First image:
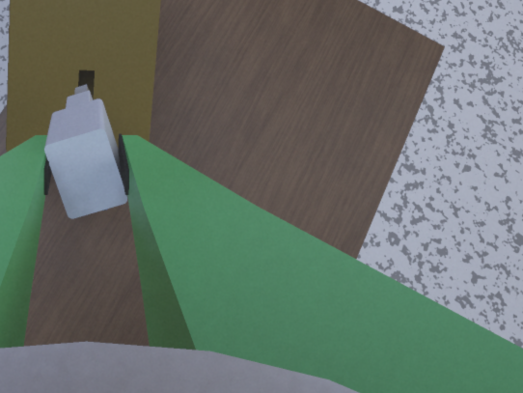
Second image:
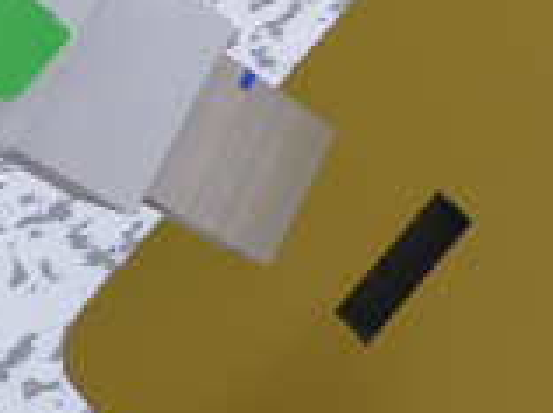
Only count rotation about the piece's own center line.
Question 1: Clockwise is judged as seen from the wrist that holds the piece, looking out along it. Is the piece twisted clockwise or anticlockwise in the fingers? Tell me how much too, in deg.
anticlockwise, 18°
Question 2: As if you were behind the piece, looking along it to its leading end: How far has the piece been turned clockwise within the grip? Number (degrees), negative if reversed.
-18
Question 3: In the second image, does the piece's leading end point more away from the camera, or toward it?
away
